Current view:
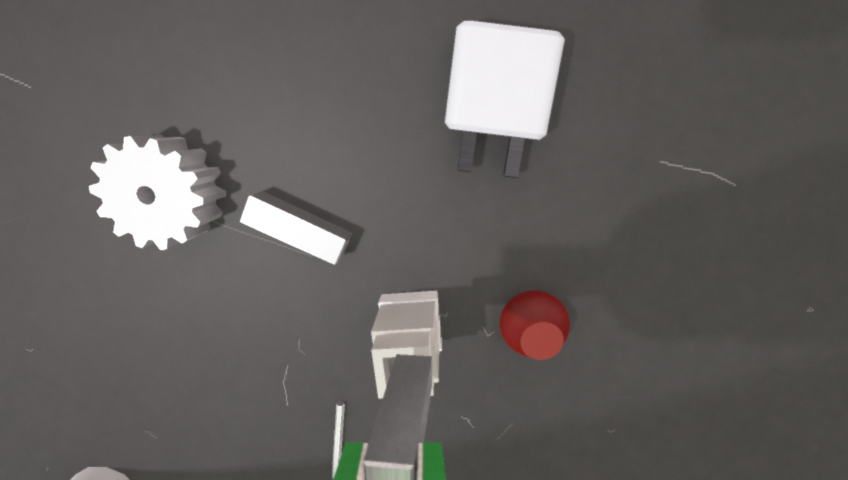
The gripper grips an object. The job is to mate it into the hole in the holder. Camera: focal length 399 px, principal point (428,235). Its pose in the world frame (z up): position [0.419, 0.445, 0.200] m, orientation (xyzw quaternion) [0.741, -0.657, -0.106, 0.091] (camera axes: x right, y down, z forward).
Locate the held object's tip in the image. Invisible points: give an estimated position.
(414,369)
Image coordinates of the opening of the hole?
(402,373)
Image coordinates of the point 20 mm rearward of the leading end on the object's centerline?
(406,404)
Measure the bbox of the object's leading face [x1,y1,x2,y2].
[398, 354, 430, 383]
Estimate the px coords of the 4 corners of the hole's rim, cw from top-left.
(382,357), (419,355), (423,388), (386,389)
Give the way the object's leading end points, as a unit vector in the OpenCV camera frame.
[0.11, -0.31, 0.94]
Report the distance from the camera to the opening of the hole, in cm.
18.3 cm
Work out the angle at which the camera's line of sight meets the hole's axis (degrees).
35
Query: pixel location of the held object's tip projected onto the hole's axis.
(400,388)
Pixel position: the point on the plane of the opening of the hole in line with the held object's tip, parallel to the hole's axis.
(416,354)
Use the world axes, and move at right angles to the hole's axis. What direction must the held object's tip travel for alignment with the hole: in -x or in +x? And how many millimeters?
10 mm -x
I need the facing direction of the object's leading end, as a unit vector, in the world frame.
[0.05, -0.07, -1.00]
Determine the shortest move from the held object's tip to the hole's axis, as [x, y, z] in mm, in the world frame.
[-10.1, 4.9, 0.0]
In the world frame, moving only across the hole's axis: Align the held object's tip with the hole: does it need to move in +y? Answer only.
yes
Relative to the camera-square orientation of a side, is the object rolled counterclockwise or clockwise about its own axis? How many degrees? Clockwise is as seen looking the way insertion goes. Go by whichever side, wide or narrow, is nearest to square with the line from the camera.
11° counterclockwise
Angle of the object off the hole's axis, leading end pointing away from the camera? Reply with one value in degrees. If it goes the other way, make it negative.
-3
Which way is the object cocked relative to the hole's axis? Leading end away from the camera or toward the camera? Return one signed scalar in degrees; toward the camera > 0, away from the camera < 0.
3
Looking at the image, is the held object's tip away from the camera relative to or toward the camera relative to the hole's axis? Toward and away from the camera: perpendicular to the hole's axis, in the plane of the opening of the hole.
toward
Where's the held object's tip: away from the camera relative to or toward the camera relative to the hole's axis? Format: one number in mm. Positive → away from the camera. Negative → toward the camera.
-10
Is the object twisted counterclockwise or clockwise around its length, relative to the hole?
clockwise
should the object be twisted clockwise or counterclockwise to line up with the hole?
counterclockwise
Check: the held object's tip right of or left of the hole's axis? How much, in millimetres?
5 mm right
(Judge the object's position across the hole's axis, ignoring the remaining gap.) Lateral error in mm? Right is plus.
5 mm
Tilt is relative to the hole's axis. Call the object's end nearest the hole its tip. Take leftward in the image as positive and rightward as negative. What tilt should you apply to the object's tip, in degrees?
4°
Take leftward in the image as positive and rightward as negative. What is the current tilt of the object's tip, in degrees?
-4°
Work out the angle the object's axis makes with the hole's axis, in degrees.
5
